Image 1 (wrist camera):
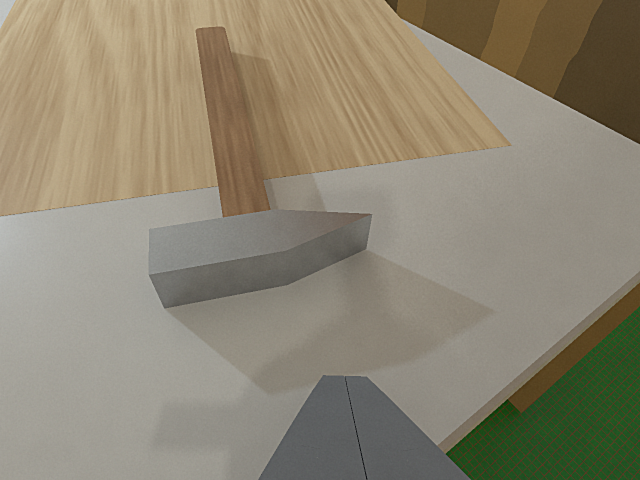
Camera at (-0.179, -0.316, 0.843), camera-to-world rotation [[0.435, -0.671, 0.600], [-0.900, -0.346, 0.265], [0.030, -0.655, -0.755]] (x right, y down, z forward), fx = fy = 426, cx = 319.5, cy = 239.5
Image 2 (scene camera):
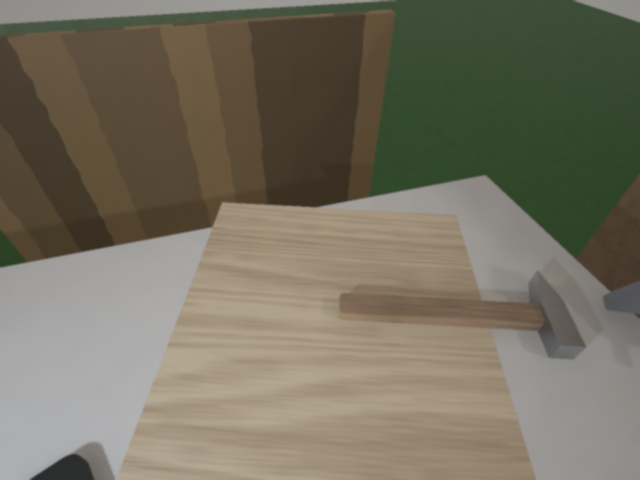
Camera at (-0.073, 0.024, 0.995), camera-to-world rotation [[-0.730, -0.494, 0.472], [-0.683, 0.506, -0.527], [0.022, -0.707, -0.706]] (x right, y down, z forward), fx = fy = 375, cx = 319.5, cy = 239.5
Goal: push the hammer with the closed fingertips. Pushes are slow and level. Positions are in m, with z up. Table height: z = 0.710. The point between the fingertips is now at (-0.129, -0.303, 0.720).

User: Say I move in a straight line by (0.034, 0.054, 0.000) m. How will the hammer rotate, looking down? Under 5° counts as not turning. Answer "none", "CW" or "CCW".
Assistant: none

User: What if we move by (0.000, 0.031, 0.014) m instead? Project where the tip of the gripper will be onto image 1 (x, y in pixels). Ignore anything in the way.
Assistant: (250, 316)

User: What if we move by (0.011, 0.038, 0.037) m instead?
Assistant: (243, 232)
